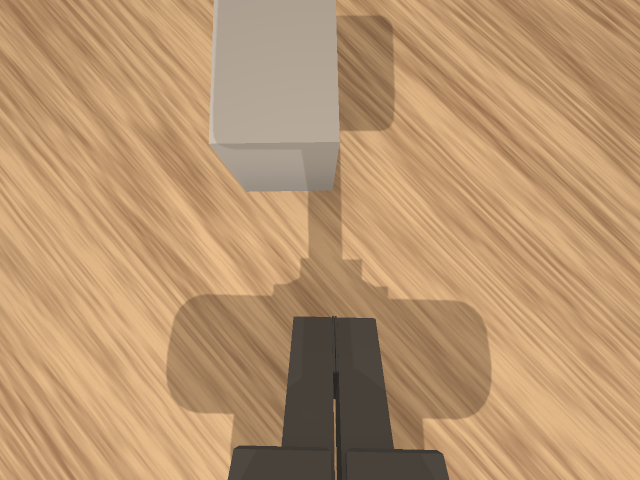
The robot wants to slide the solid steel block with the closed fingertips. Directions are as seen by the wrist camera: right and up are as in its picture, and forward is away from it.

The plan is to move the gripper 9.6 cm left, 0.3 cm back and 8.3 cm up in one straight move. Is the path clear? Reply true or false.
true

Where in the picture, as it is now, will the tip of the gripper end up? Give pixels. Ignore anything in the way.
(58, 95)

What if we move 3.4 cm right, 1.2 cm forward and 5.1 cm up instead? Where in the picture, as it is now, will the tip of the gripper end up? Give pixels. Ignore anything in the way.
(416, 195)

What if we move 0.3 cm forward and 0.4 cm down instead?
(332, 340)
